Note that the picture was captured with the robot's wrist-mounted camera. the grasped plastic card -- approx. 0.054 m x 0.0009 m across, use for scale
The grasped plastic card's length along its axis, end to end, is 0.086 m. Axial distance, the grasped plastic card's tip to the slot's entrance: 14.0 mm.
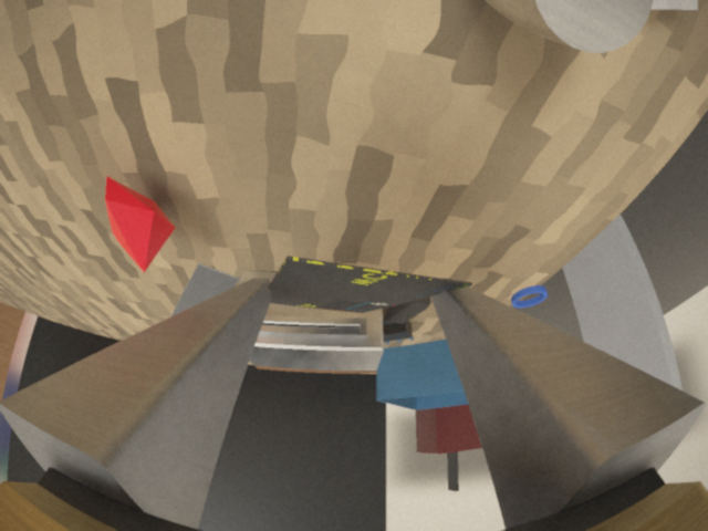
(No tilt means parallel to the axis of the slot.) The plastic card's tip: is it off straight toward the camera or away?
Away, by 23.0°.

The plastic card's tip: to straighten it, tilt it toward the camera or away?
Toward, by 23.0°.

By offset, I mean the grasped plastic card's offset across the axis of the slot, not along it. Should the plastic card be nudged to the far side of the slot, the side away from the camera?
No

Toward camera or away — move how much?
3.1 mm toward the camera.

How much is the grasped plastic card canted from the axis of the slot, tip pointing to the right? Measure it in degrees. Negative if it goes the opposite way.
-13.9

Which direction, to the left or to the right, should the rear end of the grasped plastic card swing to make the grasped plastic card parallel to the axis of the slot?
left

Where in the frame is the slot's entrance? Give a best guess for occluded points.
(308, 325)

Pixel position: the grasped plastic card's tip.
(312, 307)

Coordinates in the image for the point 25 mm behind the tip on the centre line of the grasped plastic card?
(326, 301)

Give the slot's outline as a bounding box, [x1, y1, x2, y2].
[262, 322, 356, 327]

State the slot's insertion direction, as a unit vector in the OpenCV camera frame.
[0.00, 0.56, 0.83]

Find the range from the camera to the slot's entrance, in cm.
17.2 cm

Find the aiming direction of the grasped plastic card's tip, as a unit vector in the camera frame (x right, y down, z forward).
[-0.35, 0.27, 0.90]

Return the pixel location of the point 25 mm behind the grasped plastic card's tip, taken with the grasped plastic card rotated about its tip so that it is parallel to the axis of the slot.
(306, 284)

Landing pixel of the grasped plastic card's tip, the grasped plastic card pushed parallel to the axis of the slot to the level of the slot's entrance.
(315, 317)
